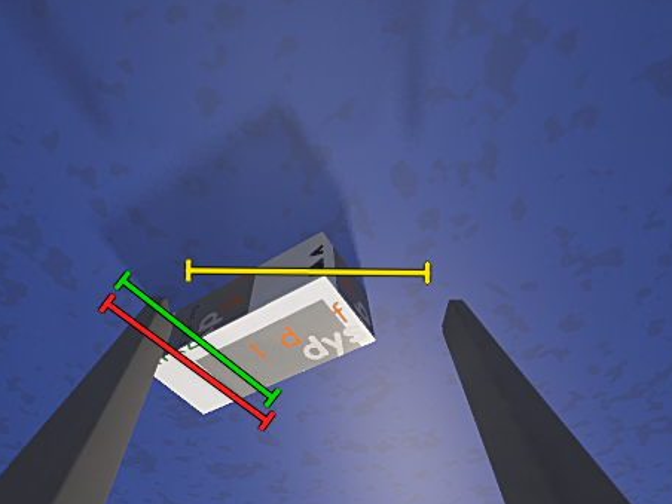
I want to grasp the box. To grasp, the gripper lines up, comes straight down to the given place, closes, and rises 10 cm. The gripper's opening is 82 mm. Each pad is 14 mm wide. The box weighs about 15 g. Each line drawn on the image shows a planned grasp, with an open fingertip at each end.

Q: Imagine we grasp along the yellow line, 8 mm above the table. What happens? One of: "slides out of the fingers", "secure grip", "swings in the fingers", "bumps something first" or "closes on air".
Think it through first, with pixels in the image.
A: Open fingertips: [188, 270] and [427, 272]
Way in: clear.
The fingers overlap it by 16 mm from their tips.
They meet a corner or a slope.
That's too steep for friction to hold.
Answer: slides out of the fingers
